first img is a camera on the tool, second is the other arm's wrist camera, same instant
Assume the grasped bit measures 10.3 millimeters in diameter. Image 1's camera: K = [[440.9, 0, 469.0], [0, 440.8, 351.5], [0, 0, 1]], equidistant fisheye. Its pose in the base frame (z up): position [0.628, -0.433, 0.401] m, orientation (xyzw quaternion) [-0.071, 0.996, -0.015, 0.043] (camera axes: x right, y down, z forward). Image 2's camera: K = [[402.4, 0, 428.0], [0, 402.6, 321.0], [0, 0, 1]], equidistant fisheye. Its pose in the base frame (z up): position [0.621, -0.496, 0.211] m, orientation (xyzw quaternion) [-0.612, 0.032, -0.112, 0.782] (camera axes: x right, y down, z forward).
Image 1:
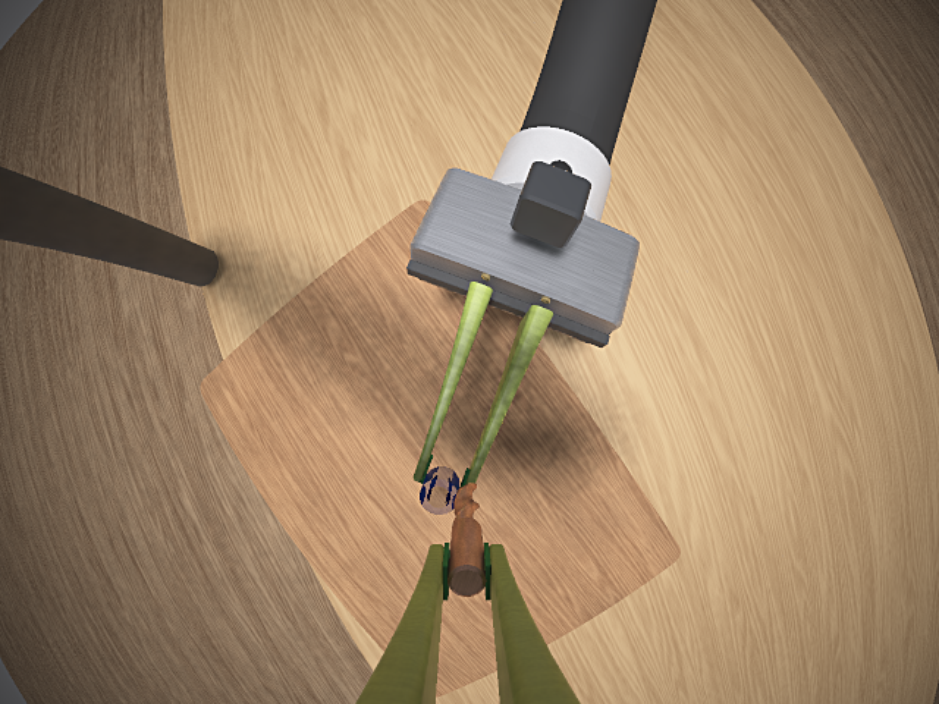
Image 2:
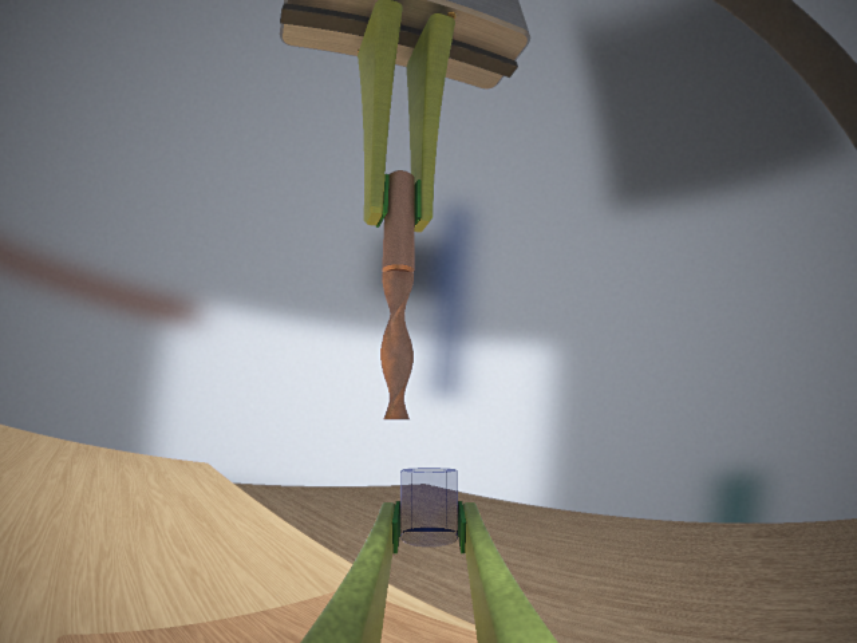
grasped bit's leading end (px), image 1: [466, 489]
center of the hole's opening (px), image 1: [438, 497]
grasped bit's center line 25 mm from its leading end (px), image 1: [466, 509]
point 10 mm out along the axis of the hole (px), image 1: [437, 504]
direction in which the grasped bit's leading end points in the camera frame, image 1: [-0.01, 0.00, 1.00]
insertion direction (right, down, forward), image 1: [0.01, -0.01, 1.00]
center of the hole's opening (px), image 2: [429, 470]
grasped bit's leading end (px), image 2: [396, 419]
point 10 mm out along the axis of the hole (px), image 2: [429, 440]
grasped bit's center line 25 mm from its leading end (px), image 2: [397, 337]
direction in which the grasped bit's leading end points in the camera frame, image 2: [0.01, 0.97, -0.25]
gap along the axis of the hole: 16.3 mm
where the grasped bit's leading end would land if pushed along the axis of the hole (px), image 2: [396, 474]
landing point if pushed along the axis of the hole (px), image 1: [467, 479]
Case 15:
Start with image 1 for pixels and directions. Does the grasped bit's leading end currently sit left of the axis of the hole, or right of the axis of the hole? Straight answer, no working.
right
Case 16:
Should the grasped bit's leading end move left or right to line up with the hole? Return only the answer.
left
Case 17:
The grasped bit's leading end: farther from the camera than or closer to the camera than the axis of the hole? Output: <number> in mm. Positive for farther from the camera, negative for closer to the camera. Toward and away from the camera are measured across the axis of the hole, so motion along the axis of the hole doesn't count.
-11.4
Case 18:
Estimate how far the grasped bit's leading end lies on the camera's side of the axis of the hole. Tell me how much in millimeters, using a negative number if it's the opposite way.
11.4
